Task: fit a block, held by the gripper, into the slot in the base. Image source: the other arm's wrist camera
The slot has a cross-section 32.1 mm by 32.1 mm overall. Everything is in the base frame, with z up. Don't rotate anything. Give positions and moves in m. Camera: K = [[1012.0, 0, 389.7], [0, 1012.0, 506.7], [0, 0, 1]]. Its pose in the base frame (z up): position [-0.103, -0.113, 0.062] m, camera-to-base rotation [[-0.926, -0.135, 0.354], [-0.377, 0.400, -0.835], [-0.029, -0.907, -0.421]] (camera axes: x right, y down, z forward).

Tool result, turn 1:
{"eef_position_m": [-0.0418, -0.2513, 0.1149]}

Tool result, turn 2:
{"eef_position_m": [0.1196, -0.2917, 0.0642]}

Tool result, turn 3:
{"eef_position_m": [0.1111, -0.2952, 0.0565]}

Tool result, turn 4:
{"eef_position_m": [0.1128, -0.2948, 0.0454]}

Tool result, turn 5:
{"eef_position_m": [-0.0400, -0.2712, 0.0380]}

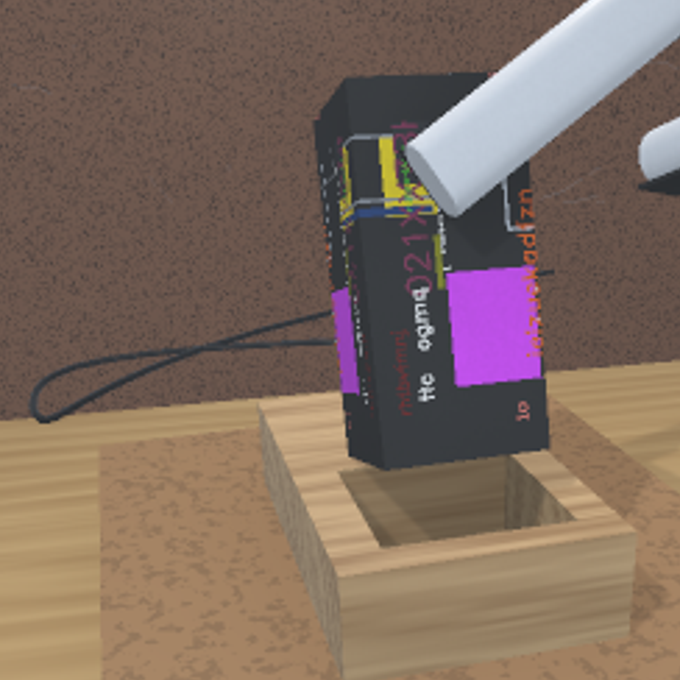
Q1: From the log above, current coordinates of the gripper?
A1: [-0.0400, -0.2712, 0.0380]

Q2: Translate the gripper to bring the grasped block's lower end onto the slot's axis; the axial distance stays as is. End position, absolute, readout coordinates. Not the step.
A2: [-0.0425, -0.2674, 0.0380]

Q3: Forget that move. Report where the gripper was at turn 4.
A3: [0.1128, -0.2948, 0.0454]
